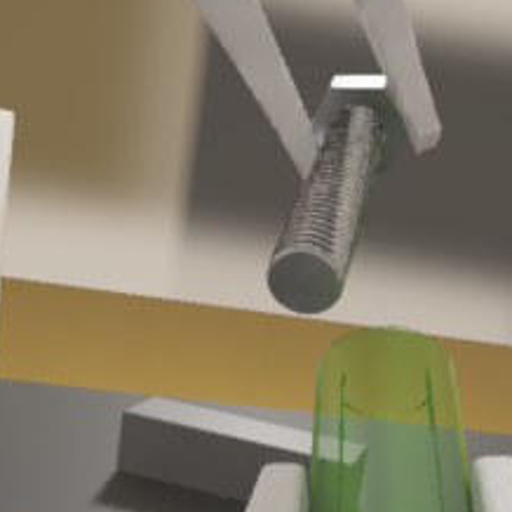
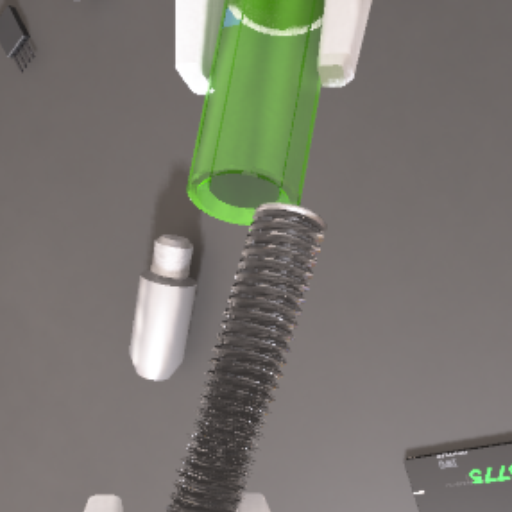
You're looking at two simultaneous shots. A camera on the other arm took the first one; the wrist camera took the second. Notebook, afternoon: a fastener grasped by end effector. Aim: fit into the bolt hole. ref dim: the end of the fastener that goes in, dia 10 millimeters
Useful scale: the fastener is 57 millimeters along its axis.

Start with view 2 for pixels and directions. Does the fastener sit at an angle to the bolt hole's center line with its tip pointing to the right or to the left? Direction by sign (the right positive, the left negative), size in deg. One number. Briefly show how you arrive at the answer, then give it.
Tip at [290, 217]
30 mm back along its center line: [224, 438]
If it were straight, that would be at [250, 442]
The difference has a component of 25.5 px to the left
At about 7.9 px/mm, that's 25.5 / 7.9 = 3.2 mm
Its tail end leans asin(3.2 / 30) = 6° that way, so its tip points to the right
=> 6
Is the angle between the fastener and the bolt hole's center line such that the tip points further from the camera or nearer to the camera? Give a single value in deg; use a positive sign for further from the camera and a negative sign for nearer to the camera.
-7
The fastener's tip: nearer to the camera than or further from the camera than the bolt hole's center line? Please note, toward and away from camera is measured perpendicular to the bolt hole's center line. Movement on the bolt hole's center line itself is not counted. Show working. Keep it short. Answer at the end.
View 2: tip at [290, 217], bolt hole at [242, 199]
View 1: tip at [303, 283], bolt hole at [385, 377]
Let g be the gap along the axis, d the offset away from view 2's camera, and s the offset to the right in view 2
s ≈ 7.1 mm
In view 2 it looks 1.2 mm out along the axis: 0.88 g + 0.47 d - 0.02 s = 1.2
In view 1 it looks 12.0 mm out along the axis: 0.69 g - 0.71 d - 0.17 s = 12.0
Solving: g = 7.5 mm, d = -11.3 mm
=> nearer
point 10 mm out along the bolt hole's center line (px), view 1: [383, 325]
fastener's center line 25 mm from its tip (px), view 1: [335, 195]
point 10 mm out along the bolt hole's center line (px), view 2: [230, 261]
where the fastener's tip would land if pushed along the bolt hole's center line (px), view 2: [300, 164]
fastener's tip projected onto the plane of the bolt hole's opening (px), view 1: [300, 322]
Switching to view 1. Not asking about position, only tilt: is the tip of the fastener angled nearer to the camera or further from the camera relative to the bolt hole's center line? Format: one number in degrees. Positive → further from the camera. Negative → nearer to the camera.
-4
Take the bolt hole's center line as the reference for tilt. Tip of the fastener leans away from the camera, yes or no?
No
